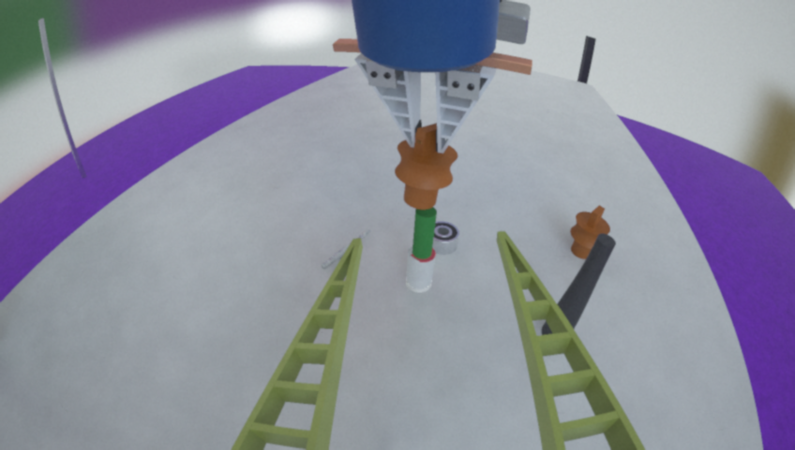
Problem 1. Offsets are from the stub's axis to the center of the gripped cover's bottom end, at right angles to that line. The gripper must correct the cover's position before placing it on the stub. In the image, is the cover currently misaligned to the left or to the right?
To the left

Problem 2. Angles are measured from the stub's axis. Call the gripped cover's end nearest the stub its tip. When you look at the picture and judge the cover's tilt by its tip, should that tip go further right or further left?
The tip should go further right.

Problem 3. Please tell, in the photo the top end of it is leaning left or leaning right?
right
